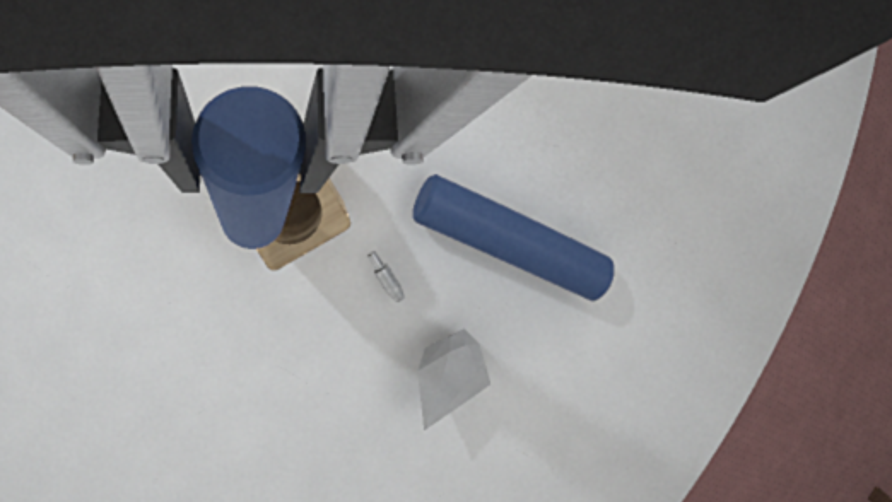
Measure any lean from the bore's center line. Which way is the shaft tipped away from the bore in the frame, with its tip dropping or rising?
dropping
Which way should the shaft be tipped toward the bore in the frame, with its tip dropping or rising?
rising
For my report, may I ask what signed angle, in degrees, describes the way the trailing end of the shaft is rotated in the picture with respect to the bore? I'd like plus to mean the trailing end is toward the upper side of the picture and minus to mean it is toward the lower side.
+20°
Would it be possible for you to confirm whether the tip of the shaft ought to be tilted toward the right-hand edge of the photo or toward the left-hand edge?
It ought to be tilted toward the right-hand edge.
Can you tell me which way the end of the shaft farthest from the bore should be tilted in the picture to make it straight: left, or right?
Left
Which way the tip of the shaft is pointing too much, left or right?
It points too much to the left.
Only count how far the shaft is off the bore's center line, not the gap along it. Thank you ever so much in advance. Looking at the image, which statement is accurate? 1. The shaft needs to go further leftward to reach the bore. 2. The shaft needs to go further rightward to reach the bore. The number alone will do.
2
